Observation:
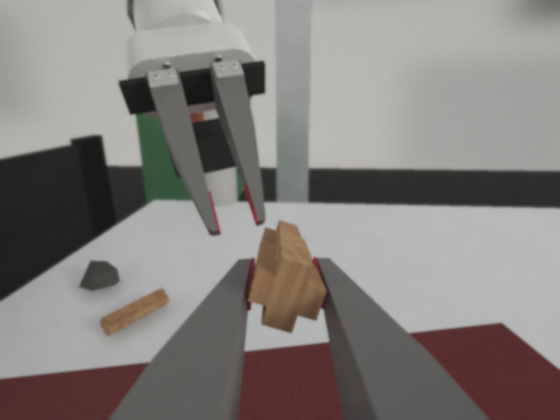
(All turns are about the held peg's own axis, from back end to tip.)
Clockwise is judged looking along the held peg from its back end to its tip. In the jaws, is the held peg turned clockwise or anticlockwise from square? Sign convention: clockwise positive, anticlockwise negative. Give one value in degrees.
17.8
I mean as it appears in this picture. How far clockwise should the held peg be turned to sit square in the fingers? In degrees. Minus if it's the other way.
-17.8
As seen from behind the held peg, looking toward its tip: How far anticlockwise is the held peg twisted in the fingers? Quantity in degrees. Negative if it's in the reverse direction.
-17.8
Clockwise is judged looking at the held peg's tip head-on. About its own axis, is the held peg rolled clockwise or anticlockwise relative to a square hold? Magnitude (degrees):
Anticlockwise, 17.8°
